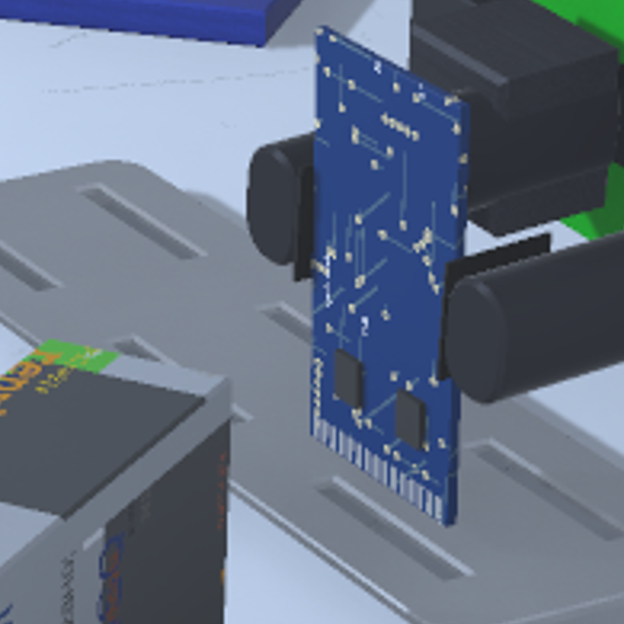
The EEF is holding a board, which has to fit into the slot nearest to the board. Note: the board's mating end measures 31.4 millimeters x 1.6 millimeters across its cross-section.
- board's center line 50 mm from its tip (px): (389, 155)
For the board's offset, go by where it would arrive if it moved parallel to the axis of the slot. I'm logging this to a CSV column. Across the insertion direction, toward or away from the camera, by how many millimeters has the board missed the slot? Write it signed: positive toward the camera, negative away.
-6
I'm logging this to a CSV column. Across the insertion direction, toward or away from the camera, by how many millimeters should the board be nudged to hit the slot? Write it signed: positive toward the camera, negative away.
6
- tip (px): (381, 479)
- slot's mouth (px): (387, 526)
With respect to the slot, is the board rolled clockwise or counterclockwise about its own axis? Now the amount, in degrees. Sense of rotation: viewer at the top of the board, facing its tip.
counterclockwise, 3°
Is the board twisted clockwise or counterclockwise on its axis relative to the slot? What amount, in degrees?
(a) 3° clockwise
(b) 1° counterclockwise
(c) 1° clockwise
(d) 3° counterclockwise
d
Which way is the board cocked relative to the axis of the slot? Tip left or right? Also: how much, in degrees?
right, 1°
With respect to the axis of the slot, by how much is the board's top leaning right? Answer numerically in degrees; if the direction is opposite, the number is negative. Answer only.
-1
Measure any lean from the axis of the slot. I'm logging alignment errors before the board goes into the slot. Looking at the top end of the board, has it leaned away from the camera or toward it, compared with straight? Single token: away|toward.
toward
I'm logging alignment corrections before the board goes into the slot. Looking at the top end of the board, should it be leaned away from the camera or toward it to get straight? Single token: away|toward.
away
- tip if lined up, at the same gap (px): (389, 498)
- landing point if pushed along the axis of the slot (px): (380, 507)
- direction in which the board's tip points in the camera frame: [0.09, 0.87, 0.49]
